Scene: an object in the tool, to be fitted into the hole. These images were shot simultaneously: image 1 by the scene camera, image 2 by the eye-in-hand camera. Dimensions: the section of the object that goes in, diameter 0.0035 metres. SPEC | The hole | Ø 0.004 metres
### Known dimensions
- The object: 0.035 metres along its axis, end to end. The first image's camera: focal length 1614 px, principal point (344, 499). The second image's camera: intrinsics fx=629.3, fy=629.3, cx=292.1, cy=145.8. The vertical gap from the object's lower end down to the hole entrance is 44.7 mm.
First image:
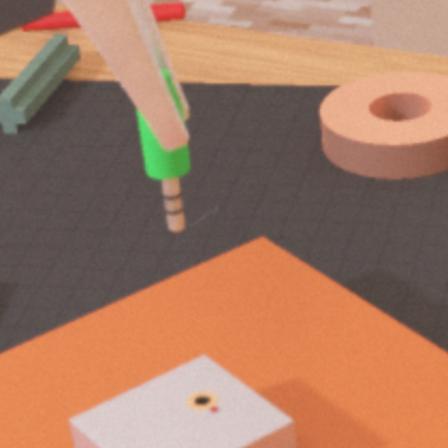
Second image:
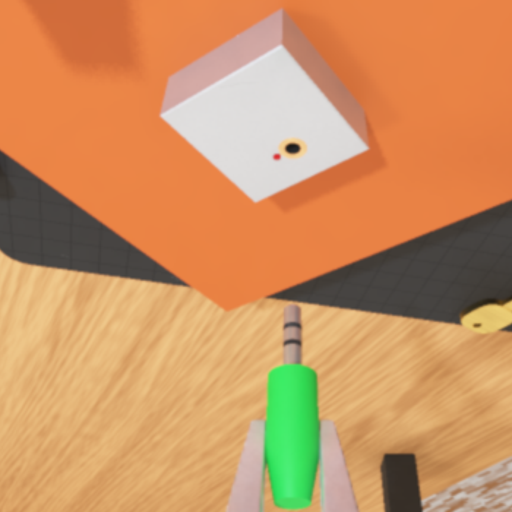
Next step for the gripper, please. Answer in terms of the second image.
It's lined up and straight, so guide it straight in.
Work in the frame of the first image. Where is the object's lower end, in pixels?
(177, 228)
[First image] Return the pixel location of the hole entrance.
(202, 400)
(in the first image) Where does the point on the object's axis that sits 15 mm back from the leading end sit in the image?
(167, 164)
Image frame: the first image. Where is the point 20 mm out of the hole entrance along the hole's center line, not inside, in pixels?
(191, 327)
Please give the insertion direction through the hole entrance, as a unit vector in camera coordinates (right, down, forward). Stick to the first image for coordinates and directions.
[0.06, 0.77, 0.64]
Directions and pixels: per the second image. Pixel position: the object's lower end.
(292, 307)
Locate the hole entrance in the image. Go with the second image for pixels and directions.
(292, 148)
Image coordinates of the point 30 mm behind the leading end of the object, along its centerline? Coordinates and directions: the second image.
(292, 471)
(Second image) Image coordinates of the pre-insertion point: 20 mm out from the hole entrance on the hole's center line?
(292, 210)
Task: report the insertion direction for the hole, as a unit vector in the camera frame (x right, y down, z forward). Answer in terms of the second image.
[0.00, -0.69, 0.73]
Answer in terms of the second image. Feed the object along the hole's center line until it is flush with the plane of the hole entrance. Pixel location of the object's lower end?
(292, 148)
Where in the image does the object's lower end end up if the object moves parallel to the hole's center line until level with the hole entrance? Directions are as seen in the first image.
(202, 400)
